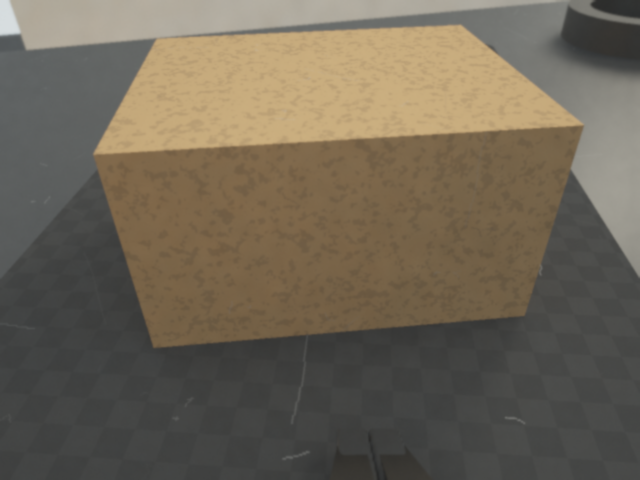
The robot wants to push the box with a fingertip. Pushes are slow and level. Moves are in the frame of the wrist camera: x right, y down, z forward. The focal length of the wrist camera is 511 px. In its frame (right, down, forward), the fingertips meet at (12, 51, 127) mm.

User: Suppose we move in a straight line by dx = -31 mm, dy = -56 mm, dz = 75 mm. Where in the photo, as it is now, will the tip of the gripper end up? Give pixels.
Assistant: (271, 227)

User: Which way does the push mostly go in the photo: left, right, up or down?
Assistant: up

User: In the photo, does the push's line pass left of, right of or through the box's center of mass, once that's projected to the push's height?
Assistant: Left of it

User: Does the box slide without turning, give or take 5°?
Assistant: No
